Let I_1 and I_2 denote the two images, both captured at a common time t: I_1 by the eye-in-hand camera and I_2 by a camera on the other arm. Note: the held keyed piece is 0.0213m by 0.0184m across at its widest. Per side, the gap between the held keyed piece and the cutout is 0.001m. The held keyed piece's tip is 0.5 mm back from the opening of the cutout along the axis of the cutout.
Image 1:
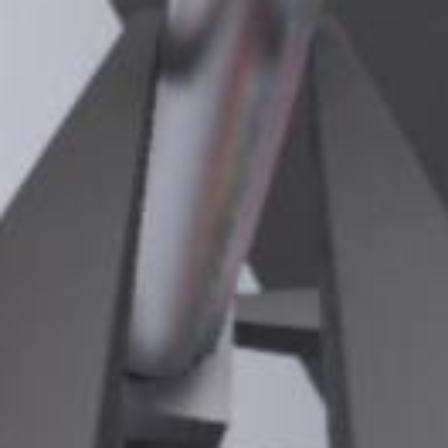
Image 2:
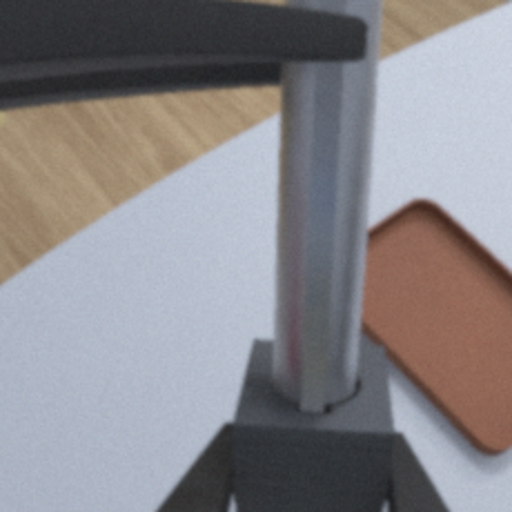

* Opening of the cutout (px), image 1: (135, 337)
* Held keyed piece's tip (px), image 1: (152, 340)
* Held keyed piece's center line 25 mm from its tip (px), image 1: (173, 256)
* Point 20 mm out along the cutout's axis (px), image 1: (154, 271)
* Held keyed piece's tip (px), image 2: (313, 386)
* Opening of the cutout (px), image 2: (316, 380)
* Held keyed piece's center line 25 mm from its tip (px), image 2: (319, 279)
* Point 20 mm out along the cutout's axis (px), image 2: (321, 299)
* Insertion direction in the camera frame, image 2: [-0.05, 0.87, 0.50]
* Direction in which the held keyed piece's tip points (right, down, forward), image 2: [-0.04, 0.89, 0.46]
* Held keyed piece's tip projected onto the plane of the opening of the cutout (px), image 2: (313, 388)
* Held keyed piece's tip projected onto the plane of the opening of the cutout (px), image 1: (152, 342)
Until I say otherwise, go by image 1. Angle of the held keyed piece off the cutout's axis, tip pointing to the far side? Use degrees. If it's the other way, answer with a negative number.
1
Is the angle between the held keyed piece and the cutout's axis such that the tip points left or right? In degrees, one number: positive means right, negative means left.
3
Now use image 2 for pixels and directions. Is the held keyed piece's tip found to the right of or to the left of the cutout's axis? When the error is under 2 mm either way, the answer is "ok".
ok
